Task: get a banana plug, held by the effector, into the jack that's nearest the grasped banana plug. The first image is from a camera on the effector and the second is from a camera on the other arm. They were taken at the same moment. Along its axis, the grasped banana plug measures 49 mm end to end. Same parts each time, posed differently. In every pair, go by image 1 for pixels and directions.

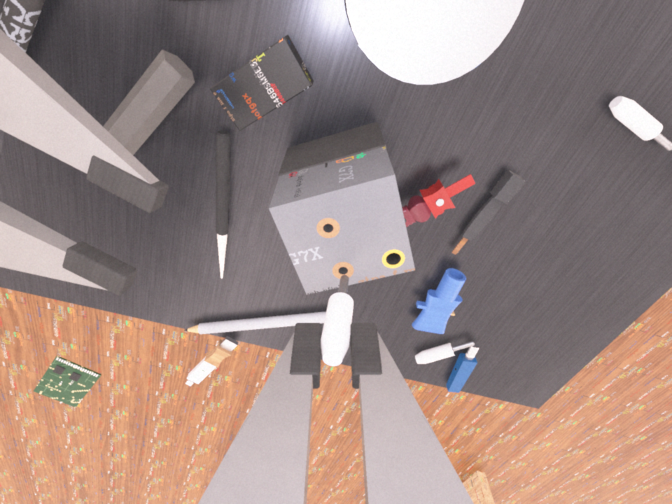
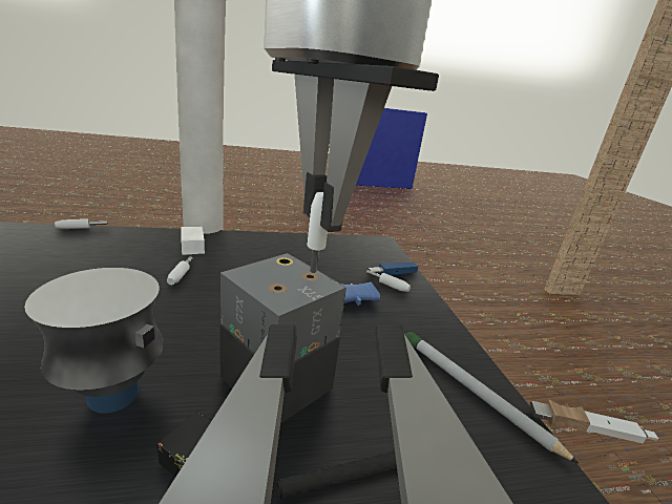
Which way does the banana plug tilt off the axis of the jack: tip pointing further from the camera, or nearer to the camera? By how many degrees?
further, 3 degrees
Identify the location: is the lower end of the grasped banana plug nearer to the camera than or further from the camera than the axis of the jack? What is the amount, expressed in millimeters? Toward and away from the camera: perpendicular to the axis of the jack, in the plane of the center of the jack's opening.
further, 2.2 mm
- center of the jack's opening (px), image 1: (343, 270)
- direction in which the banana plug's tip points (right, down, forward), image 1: [0.11, -0.52, 0.85]
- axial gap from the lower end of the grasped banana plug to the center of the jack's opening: 2.5 mm

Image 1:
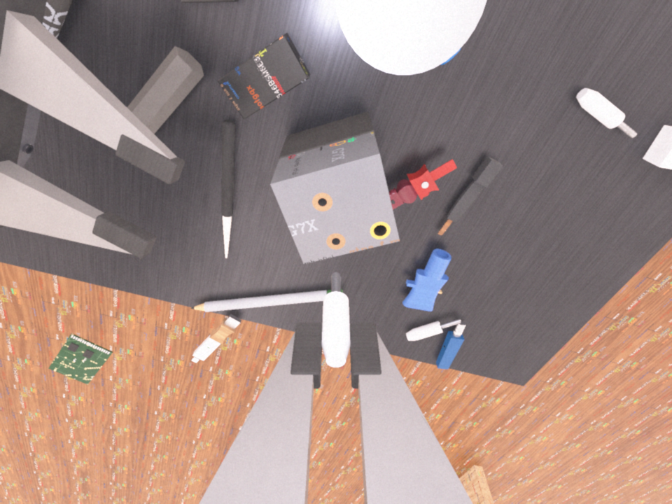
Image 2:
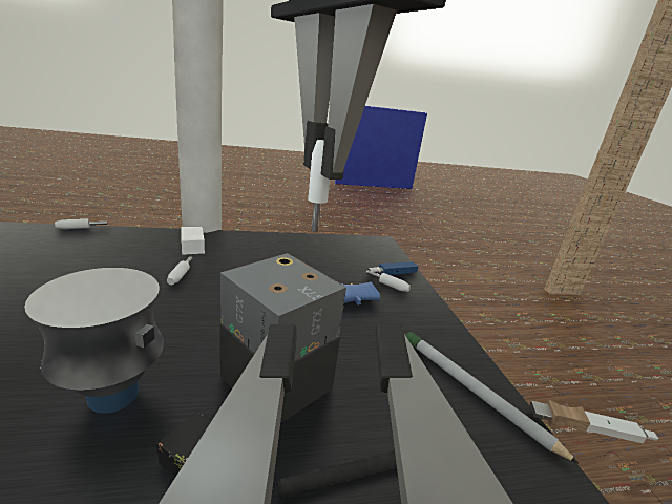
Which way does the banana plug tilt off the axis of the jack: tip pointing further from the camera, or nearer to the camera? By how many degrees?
0 degrees
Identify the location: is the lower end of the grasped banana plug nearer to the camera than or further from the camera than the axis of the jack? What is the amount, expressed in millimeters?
0.0 mm
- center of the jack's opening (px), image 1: (335, 241)
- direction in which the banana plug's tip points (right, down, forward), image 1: [0.00, -0.56, 0.83]
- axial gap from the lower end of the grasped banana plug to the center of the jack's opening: 28.6 mm

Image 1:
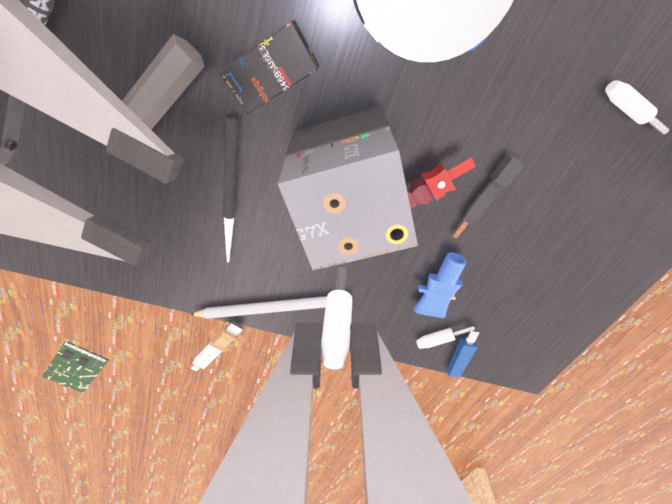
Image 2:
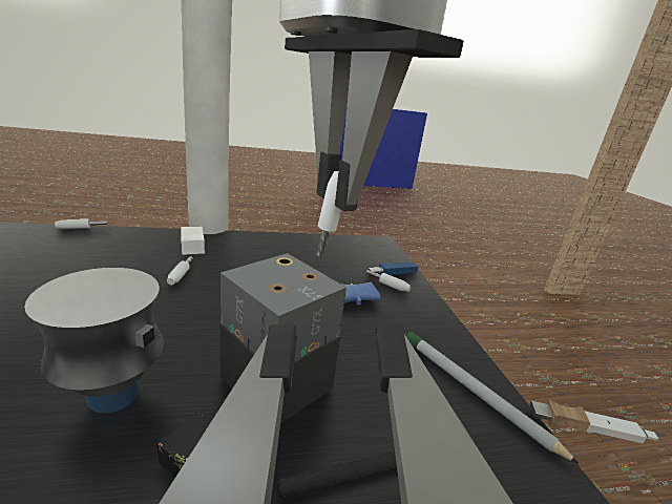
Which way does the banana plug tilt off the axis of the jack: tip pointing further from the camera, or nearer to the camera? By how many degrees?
nearer, 5 degrees
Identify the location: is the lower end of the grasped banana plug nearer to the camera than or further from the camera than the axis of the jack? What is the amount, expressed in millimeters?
further, 3.1 mm
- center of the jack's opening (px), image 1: (348, 246)
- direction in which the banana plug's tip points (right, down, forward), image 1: [0.08, -0.64, 0.77]
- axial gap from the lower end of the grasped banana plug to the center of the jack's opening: 14.3 mm

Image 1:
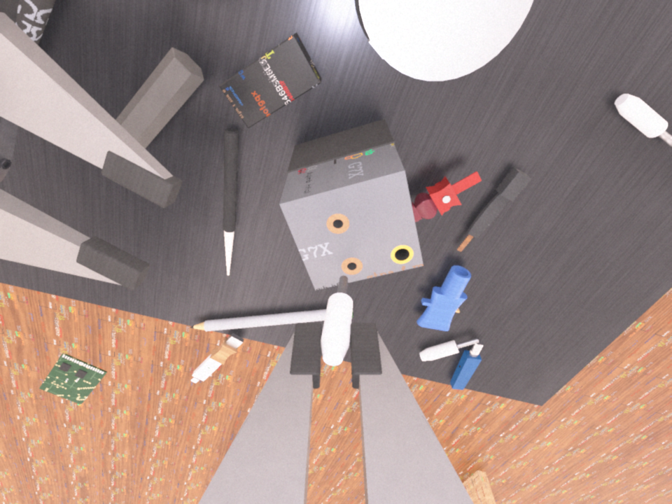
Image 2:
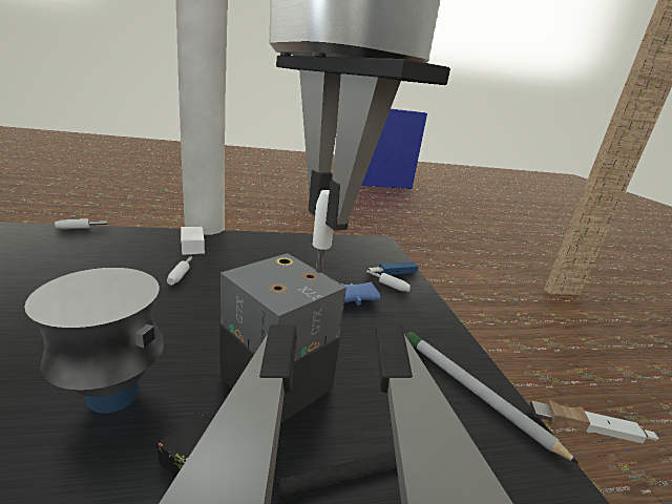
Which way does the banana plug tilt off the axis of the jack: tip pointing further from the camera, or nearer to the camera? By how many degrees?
further, 4 degrees
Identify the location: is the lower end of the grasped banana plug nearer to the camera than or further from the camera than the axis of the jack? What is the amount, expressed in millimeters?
further, 3.1 mm
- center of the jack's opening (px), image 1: (352, 266)
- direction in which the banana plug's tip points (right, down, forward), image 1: [0.10, -0.51, 0.86]
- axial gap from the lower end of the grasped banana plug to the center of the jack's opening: 4.9 mm
